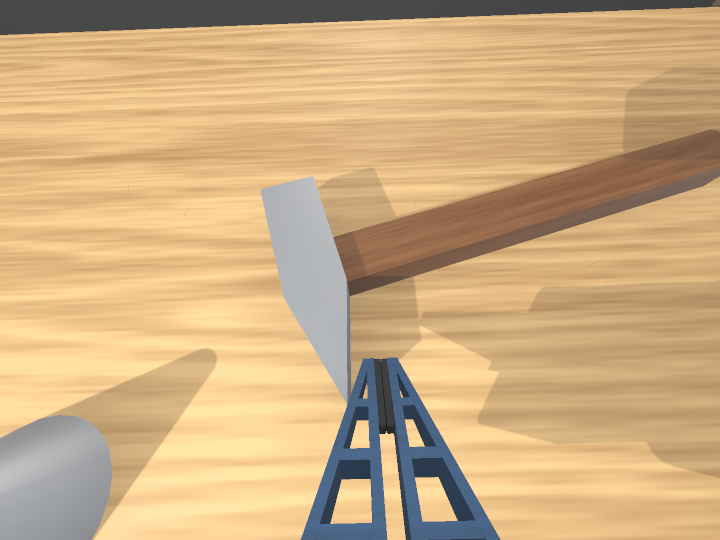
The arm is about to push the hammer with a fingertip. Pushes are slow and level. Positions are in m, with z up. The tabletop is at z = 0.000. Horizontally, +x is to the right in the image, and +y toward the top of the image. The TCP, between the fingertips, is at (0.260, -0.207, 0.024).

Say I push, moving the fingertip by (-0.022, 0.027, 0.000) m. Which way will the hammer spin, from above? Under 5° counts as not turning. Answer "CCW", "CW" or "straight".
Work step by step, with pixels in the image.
The push goes from (380, 362) to (328, 298).
In the image, it goes mostly up.
The center of mass is at (343, 258). Projected to the push's height, it's at (341, 248).
The push's line passes left of the center of mass.
Pushing up, left of the center of mass, turns it clockwise.
Answer: CW
